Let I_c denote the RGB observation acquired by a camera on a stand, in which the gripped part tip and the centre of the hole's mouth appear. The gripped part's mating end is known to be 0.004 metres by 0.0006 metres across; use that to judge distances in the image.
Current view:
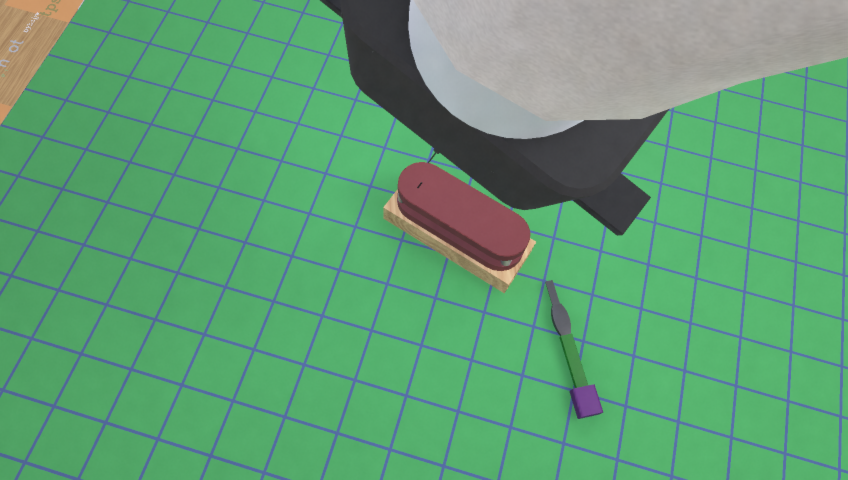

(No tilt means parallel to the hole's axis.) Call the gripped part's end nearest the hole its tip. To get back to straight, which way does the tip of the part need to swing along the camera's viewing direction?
Toward the camera

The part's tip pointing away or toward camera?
away

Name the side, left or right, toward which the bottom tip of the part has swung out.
left

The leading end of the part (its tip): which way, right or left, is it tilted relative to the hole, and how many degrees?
Left, 13°

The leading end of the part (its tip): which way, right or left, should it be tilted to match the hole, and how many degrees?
Right, 13°

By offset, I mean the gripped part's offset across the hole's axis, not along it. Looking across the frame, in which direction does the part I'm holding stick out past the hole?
To the right.

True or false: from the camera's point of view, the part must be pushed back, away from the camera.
True
